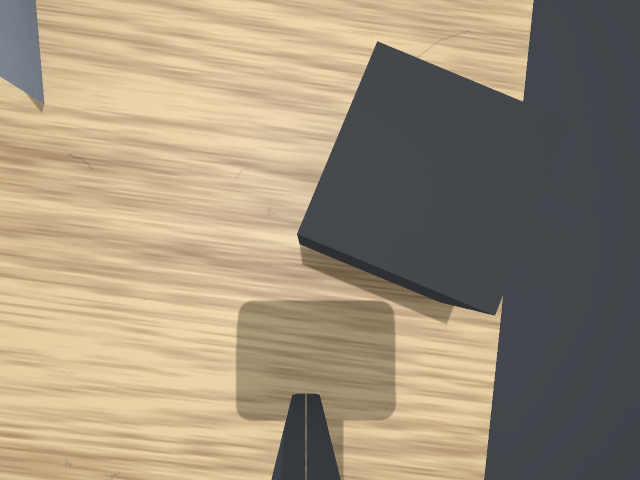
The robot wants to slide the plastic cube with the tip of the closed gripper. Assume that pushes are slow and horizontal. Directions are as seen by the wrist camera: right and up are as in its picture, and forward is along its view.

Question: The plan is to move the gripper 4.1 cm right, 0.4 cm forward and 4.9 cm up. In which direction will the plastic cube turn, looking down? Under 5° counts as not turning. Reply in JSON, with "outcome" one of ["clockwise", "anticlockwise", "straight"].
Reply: {"outcome": "anticlockwise"}

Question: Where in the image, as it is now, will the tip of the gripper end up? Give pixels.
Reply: (457, 218)

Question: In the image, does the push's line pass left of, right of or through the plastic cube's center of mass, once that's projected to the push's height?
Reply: Right of it

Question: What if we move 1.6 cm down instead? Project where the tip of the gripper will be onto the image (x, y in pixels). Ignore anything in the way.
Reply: (305, 460)
